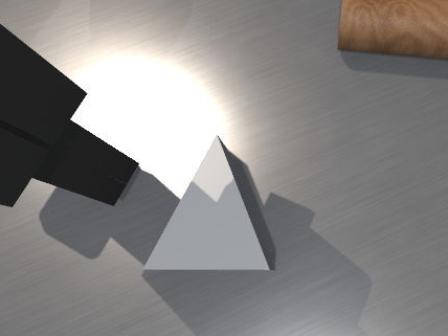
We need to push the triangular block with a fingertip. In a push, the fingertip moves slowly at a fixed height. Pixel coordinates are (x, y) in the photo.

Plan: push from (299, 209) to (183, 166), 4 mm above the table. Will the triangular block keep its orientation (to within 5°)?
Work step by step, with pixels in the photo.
In the photo, it goes mostly left.
The center of mass is at (216, 224). Projected to the push's height, it's at (220, 226).
The push's line passes above the center of mass.
Pushing left, above the center of mass, turns it counterclockwise.
Answer: No.
